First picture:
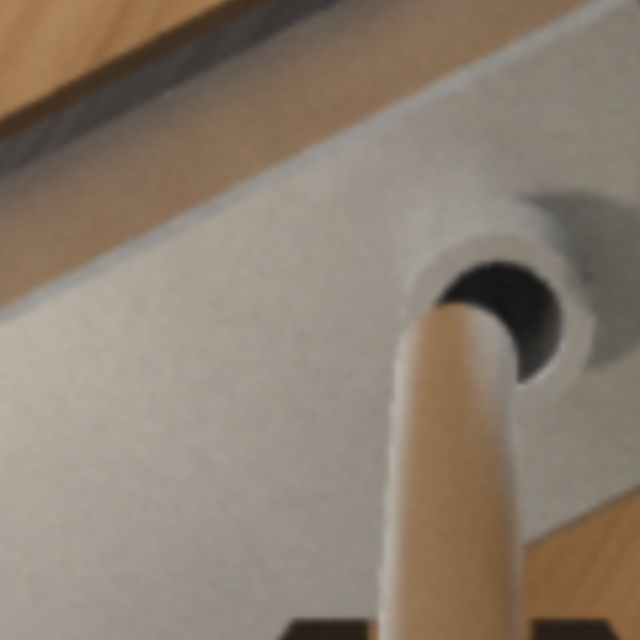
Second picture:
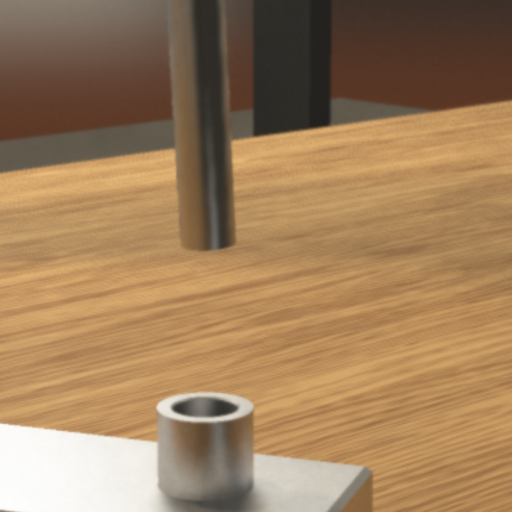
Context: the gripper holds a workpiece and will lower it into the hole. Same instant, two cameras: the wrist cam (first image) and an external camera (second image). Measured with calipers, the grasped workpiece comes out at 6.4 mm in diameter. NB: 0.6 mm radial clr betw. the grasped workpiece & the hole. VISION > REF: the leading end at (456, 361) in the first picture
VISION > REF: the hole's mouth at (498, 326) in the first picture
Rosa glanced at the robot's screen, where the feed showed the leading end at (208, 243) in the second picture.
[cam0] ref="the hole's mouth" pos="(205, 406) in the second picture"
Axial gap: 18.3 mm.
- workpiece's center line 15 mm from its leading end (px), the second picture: (201, 114)
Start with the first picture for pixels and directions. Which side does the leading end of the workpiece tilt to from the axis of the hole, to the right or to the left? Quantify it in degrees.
0°
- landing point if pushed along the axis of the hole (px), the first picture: (455, 278)
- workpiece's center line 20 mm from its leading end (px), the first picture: (454, 493)
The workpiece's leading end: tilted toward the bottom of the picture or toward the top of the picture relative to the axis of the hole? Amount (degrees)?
up, 3°
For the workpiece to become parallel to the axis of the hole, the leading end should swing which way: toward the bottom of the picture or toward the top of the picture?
down
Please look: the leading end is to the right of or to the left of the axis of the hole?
left
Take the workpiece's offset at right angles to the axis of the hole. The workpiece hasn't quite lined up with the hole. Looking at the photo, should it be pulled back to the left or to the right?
It should be pulled back to the right.
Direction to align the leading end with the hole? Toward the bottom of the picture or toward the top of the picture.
down
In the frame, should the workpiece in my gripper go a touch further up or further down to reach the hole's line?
down
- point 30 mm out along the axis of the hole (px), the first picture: (506, 478)
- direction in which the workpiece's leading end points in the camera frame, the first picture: [0.01, -0.29, 0.96]
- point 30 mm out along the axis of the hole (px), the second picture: (203, 148)
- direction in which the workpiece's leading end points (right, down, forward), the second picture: [0.05, 0.96, 0.27]
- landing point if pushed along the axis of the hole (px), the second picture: (209, 396)
